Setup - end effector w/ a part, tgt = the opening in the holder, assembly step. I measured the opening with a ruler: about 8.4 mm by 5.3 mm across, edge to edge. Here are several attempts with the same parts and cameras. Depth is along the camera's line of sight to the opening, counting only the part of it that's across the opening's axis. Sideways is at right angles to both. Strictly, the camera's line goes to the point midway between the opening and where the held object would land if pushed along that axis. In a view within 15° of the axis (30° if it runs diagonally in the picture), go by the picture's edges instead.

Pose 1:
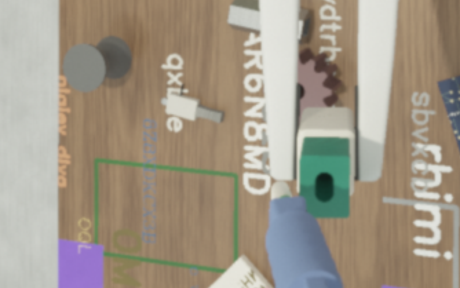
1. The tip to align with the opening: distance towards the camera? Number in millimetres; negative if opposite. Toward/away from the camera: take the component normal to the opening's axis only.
+3.4
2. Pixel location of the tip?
[279, 195]
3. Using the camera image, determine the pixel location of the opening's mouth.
[324, 187]
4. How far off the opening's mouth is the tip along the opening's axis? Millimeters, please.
1.1 mm

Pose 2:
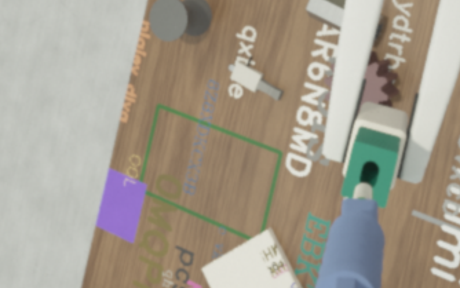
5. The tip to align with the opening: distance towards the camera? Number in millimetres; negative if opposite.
-0.1
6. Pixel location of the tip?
[363, 197]
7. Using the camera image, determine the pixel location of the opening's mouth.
[369, 174]
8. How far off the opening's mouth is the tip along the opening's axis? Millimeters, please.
18.2 mm

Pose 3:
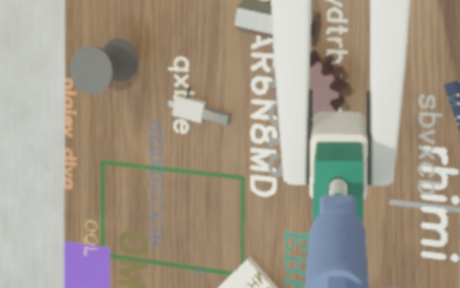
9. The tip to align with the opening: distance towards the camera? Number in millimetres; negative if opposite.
0.0
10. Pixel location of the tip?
[338, 192]
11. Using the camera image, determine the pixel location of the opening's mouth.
[338, 192]
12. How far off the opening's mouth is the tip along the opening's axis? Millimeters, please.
0.1 mm

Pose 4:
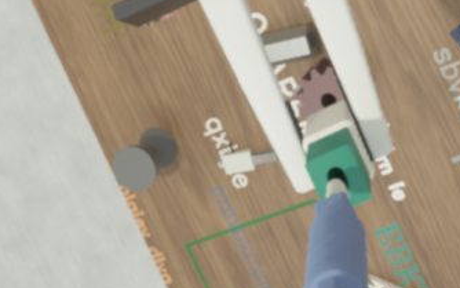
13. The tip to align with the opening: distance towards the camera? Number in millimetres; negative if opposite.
+0.1
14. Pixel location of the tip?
[338, 192]
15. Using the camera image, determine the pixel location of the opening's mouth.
[338, 180]
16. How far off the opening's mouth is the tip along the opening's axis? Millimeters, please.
8.0 mm

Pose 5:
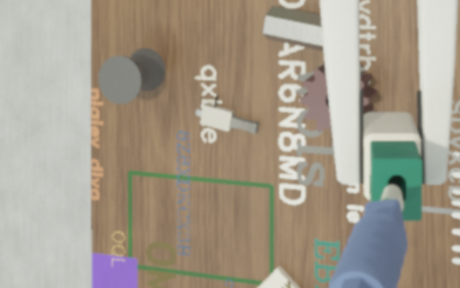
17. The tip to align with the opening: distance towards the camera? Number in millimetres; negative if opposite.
+1.1
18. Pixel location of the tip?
[393, 198]
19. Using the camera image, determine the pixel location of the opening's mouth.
[396, 189]
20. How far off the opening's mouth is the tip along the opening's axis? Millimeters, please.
3.1 mm

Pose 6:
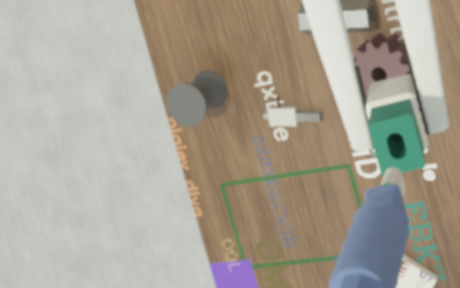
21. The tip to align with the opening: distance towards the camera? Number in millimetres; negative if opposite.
+0.1
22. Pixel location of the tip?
[395, 180]
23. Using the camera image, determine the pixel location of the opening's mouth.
[396, 146]
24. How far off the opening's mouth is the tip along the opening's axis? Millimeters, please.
26.5 mm

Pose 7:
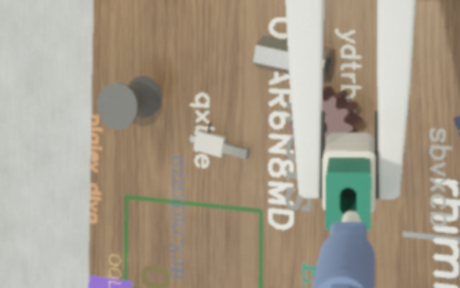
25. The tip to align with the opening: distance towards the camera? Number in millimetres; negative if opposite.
-0.8
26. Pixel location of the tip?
[351, 225]
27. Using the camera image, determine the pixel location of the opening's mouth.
[348, 201]
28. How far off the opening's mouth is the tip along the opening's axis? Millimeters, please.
21.4 mm

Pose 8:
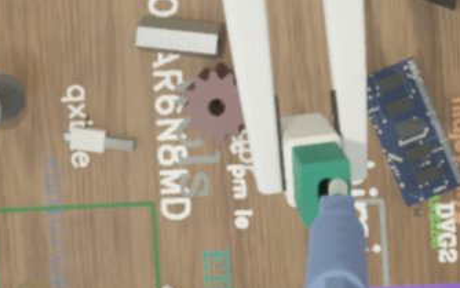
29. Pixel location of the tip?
[338, 192]
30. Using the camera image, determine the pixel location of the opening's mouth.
[327, 192]
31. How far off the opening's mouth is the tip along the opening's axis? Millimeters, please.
0.7 mm
